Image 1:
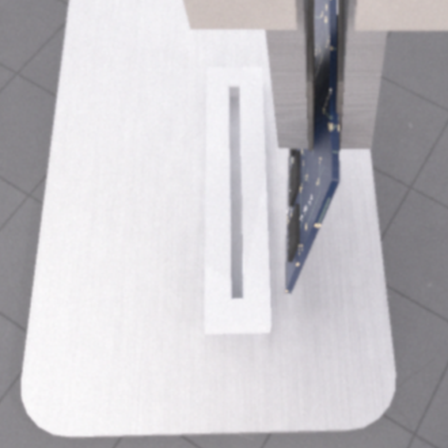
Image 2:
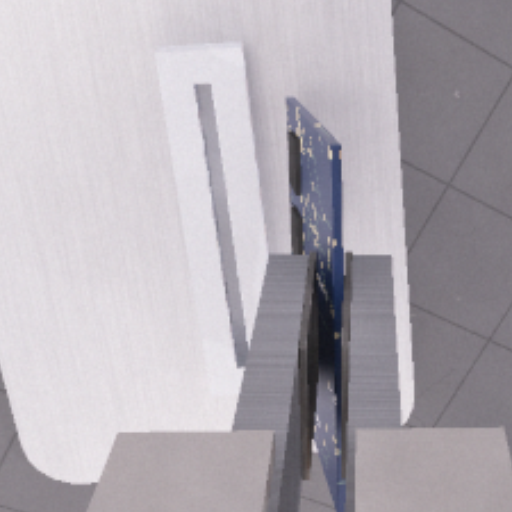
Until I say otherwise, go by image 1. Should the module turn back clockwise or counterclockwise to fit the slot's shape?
counterclockwise
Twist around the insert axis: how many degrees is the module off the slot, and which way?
4°, clockwise
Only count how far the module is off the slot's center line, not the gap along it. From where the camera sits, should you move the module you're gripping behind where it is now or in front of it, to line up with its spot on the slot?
Behind
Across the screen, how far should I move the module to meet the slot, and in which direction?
13.8 mm to the left
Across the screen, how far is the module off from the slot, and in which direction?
13.8 mm to the right
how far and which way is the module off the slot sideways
13.8 mm right
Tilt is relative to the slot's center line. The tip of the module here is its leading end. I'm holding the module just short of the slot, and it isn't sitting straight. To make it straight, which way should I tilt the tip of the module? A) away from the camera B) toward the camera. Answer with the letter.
A
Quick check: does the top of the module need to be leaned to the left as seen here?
Yes.
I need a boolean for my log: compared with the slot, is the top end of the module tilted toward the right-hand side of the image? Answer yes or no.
yes
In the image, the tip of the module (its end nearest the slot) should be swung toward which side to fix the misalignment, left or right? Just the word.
right
